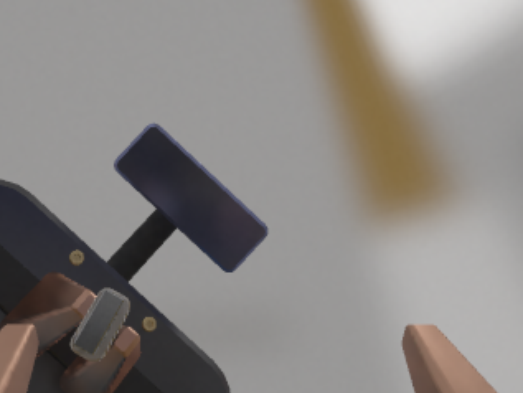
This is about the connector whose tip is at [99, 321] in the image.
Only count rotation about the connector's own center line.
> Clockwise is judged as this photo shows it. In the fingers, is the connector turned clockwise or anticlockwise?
anticlockwise
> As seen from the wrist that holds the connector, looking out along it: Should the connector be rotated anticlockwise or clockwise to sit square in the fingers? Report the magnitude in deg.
anticlockwise, 12.1 deg
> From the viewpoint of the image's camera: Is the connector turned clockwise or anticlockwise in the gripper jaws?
anticlockwise
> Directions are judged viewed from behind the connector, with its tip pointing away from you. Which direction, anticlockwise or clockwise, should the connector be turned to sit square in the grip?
anticlockwise
